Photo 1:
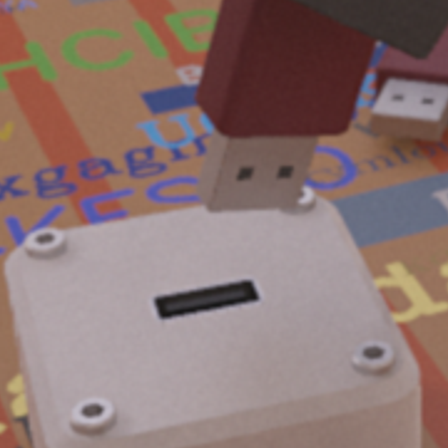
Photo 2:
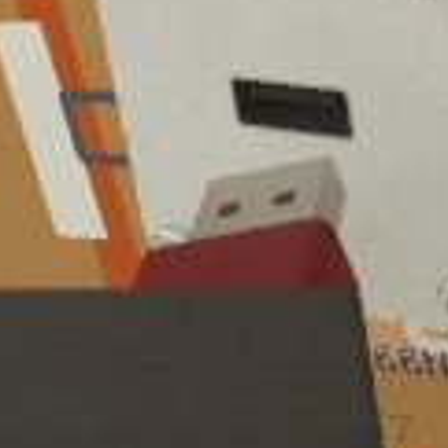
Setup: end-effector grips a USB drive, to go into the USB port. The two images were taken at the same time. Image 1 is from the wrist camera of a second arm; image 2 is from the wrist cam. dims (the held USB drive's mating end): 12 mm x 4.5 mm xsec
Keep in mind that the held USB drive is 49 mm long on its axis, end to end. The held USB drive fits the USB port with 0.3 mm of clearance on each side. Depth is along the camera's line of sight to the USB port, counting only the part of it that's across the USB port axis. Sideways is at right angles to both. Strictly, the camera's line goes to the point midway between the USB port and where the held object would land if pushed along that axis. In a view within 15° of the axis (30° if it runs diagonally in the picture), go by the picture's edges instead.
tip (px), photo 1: (245, 201)
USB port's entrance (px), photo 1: (206, 299)
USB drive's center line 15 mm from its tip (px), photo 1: (277, 96)
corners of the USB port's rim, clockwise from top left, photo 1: (151, 297), (252, 278), (261, 301), (159, 321)
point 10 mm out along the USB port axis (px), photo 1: (200, 232)
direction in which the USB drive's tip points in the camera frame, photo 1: [-0.32, 0.82, 0.48]
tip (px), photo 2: (277, 186)
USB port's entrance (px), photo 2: (291, 108)
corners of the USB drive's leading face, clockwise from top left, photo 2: (208, 178), (331, 153), (349, 194), (226, 218)
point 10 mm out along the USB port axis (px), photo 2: (241, 159)
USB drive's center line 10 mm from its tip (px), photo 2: (256, 255)
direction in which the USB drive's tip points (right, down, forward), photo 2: [0.24, -0.42, 0.87]
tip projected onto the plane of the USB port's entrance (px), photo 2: (343, 114)
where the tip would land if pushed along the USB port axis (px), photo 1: (252, 290)
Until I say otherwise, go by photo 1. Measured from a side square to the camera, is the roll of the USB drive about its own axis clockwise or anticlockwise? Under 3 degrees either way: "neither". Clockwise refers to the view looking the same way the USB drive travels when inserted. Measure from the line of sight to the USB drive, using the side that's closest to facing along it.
anticlockwise
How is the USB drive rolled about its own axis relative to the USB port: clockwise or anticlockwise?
anticlockwise
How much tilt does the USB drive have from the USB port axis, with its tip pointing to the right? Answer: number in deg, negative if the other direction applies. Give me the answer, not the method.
-17
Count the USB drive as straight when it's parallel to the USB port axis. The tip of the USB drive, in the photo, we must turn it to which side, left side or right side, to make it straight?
right
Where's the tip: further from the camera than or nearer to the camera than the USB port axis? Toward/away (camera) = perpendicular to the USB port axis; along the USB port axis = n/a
further
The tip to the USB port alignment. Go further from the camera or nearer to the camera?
nearer
